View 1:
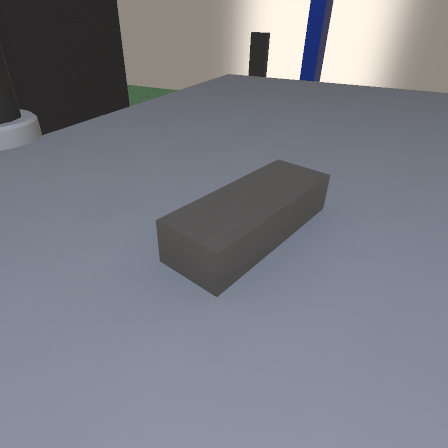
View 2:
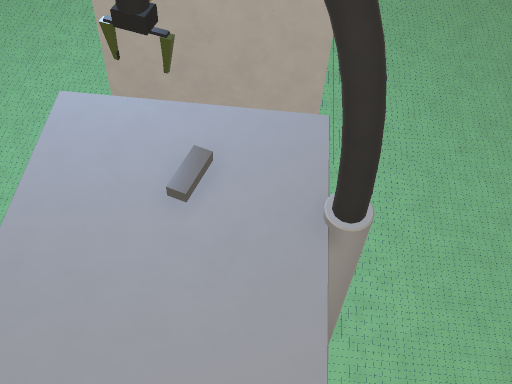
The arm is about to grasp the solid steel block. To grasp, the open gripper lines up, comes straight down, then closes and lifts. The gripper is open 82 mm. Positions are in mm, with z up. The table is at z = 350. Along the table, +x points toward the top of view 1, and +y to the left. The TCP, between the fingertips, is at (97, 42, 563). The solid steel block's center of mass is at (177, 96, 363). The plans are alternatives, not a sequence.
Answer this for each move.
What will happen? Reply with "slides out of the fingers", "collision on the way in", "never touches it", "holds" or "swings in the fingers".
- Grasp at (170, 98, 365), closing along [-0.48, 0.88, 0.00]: collision on the way in
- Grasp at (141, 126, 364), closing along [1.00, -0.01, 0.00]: slides out of the fingers
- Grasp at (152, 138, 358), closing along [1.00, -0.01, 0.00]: slides out of the fingers
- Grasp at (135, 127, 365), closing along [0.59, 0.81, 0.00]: swings in the fingers
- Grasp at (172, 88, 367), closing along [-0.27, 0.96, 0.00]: collision on the way in
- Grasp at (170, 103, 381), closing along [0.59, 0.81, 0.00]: never touches it
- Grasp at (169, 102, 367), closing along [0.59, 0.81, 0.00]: holds
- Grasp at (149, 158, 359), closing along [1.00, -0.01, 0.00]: never touches it
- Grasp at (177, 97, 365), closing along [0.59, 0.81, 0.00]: holds
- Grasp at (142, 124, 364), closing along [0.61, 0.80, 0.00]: swings in the fingers
